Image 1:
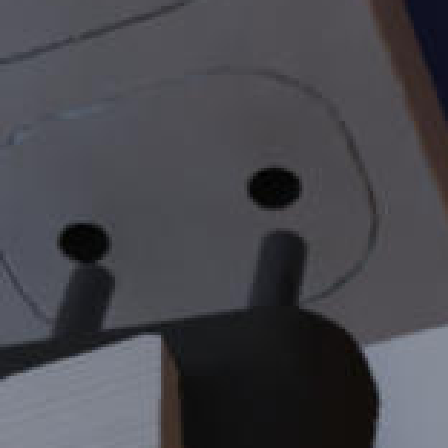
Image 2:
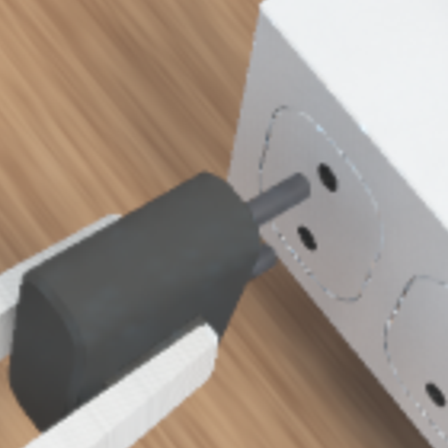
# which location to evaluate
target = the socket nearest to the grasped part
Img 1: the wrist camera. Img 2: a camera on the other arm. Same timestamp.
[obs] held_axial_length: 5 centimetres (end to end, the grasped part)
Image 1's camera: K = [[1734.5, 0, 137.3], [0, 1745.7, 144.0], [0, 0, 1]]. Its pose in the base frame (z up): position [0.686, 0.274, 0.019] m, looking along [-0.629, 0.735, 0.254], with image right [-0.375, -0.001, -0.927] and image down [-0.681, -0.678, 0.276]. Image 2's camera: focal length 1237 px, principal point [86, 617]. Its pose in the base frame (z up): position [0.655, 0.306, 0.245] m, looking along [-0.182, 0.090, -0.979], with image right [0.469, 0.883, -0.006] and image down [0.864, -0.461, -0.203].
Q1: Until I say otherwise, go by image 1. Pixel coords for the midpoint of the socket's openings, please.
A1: [177, 216]
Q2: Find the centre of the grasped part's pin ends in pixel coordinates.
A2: [187, 261]
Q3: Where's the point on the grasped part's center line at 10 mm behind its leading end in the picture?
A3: [166, 338]
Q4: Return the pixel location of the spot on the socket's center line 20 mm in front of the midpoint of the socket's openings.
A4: [170, 363]
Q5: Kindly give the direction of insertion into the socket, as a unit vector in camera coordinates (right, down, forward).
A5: [0.05, -0.58, 0.81]
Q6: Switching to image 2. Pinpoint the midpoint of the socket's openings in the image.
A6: [316, 209]
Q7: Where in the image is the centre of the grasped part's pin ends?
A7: [286, 220]
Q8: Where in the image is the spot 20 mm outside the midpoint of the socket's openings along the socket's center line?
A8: [219, 275]
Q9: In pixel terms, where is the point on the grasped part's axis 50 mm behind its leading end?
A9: [41, 365]
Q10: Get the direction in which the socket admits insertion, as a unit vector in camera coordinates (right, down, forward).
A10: [0.81, -0.57, 0.11]
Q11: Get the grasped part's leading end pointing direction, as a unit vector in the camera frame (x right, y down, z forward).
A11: [0.80, -0.53, 0.27]
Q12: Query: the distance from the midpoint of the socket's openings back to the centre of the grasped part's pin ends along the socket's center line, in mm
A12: 5 mm
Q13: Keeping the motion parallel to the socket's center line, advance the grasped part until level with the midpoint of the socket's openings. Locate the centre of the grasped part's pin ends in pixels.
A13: [310, 204]
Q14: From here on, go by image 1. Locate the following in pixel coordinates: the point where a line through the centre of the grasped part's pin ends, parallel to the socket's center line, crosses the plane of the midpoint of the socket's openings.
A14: [188, 226]
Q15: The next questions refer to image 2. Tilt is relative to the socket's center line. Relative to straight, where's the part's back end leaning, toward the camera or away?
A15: It's leaning toward the camera.
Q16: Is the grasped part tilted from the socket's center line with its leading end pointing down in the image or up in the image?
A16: Down
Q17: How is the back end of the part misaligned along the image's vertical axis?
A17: Tilted up
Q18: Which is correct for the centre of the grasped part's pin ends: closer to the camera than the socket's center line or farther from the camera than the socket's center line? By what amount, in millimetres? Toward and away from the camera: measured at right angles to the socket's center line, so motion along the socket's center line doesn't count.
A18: Farther, 1 mm
